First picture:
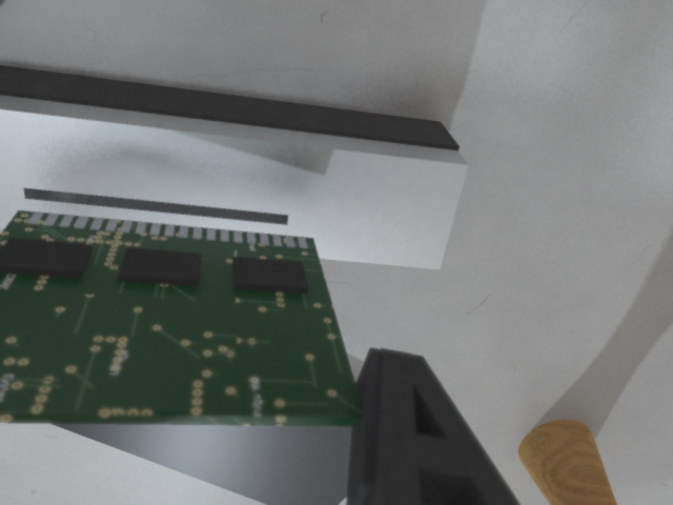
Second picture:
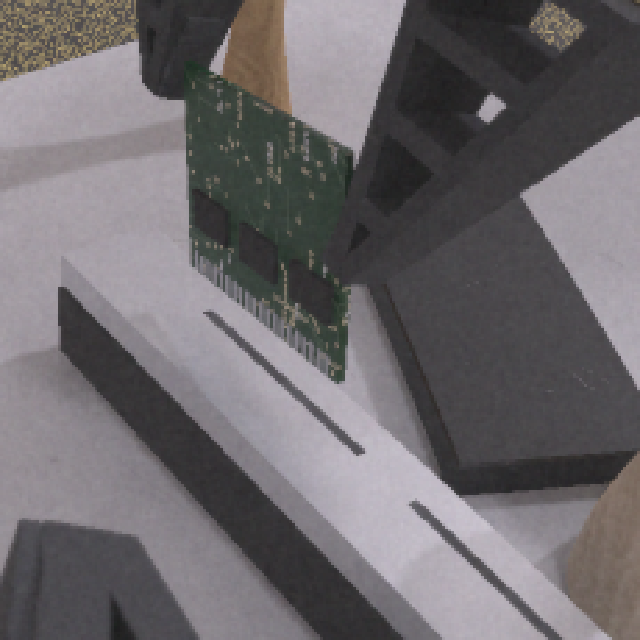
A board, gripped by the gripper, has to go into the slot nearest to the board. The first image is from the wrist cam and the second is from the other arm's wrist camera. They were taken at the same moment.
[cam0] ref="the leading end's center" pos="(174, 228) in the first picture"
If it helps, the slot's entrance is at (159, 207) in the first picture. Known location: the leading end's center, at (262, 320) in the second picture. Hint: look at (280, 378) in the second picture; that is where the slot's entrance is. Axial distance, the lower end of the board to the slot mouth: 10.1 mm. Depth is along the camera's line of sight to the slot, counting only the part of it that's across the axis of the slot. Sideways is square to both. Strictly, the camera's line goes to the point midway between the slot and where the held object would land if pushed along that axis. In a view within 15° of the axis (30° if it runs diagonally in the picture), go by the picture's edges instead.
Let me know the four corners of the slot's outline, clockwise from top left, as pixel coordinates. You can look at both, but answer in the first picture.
(23, 187), (288, 214), (287, 225), (24, 198)
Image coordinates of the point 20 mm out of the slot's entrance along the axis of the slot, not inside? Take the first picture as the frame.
(128, 269)
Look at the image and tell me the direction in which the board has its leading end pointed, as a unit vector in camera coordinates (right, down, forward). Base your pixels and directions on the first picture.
[-0.17, -0.49, 0.85]
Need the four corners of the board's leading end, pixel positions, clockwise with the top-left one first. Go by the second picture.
(191, 267), (199, 264), (344, 381), (335, 384)
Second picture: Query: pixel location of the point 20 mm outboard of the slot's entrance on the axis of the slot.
(292, 281)
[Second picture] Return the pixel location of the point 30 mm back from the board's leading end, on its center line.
(262, 154)
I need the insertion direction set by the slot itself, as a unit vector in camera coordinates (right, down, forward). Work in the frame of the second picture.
[0.04, 0.79, 0.61]
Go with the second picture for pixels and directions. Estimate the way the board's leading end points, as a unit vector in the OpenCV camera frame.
[0.10, 0.84, 0.54]
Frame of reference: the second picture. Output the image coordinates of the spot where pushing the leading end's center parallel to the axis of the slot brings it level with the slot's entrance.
(257, 367)
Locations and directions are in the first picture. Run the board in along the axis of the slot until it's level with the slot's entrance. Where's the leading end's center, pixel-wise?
(186, 201)
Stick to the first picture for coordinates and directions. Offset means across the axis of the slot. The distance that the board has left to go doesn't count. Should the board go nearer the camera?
No
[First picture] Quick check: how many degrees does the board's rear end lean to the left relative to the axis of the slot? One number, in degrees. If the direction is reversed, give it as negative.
-6
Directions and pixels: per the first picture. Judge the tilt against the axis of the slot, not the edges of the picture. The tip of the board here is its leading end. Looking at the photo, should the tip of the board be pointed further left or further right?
It should be pointed further right.
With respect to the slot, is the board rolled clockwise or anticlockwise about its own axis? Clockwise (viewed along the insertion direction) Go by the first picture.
Clockwise
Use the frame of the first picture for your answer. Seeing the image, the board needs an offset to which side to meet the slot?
The left
